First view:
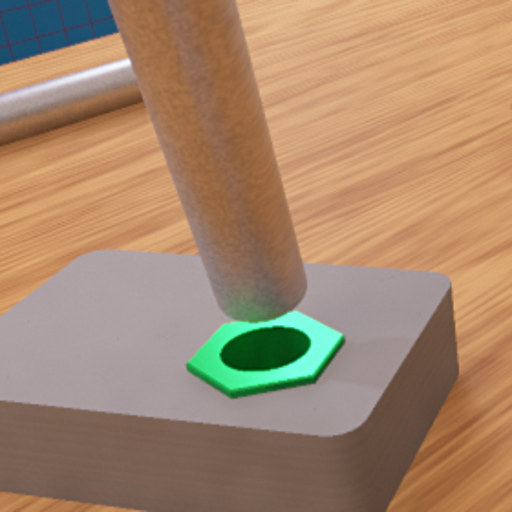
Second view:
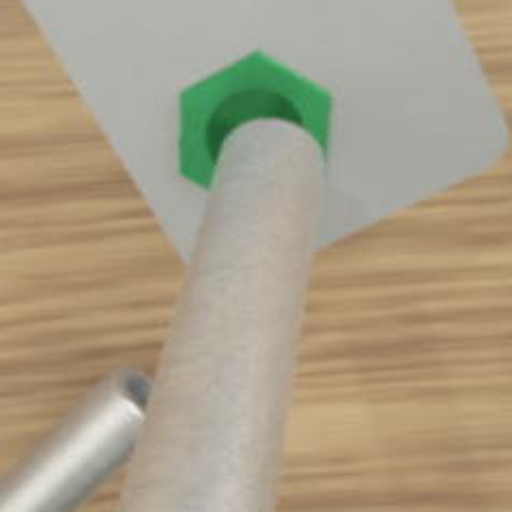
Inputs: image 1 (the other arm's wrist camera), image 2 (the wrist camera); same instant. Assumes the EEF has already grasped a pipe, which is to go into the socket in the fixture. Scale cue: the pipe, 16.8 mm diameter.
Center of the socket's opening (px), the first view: (265, 348)
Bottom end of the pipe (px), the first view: (261, 288)
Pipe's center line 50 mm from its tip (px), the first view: (189, 54)
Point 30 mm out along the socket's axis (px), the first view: (236, 198)
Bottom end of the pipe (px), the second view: (271, 162)
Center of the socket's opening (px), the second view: (254, 136)
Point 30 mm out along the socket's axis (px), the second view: (277, 208)
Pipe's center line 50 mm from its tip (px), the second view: (219, 401)
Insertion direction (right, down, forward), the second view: [0.02, -0.37, 0.93]
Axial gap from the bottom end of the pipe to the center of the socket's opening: 12.0 mm
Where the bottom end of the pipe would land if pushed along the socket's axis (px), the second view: (263, 136)
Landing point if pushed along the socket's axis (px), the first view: (272, 345)

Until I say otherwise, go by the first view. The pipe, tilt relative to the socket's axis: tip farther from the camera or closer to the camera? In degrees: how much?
Farther, 19°

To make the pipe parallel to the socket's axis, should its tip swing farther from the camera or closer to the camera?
Closer

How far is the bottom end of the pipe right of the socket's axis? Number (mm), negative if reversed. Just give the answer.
1.3

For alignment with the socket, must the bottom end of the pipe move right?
No

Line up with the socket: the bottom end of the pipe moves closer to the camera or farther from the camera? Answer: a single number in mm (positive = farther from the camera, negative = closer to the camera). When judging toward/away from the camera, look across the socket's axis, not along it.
-0.7

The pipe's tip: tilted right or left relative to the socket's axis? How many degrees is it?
Right, 4°

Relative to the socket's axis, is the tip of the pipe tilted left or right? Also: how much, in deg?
Right, 4°
